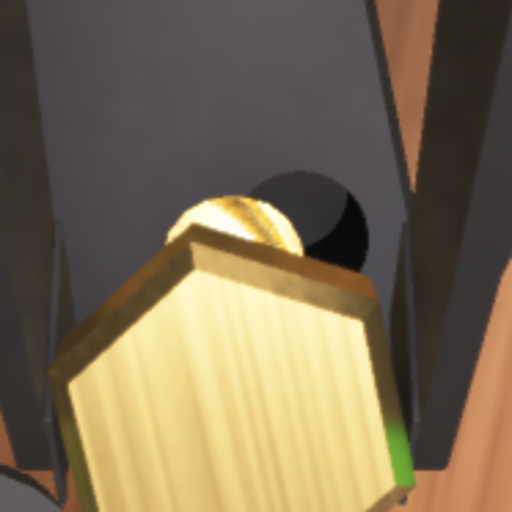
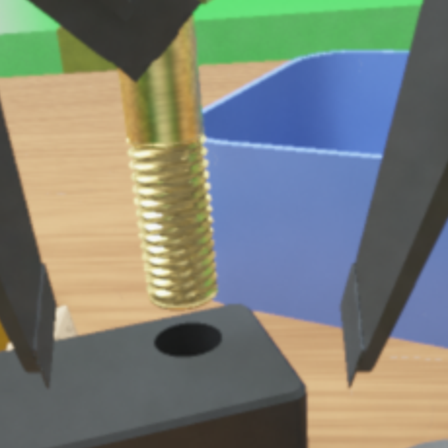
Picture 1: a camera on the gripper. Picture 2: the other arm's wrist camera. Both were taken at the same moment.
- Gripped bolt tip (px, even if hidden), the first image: (232, 264)
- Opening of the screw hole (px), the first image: (299, 240)
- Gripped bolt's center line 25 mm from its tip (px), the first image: (232, 308)
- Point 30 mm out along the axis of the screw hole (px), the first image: (309, 287)
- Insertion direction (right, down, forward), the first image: [0.00, -0.25, 0.97]
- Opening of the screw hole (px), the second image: (188, 339)
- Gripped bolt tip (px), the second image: (183, 294)
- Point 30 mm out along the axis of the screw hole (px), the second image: (175, 222)
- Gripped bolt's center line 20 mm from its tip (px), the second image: (173, 210)
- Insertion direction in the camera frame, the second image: [0.09, 0.86, 0.51]
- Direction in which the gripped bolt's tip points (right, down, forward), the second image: [0.09, 0.86, 0.51]
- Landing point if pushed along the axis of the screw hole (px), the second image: (189, 356)
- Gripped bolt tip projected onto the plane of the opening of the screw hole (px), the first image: (232, 241)
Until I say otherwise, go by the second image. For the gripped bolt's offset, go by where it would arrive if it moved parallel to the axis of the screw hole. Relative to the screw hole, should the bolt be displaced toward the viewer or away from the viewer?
Away from the viewer
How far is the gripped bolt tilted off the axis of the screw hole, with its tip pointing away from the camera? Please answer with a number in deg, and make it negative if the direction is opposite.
0.0
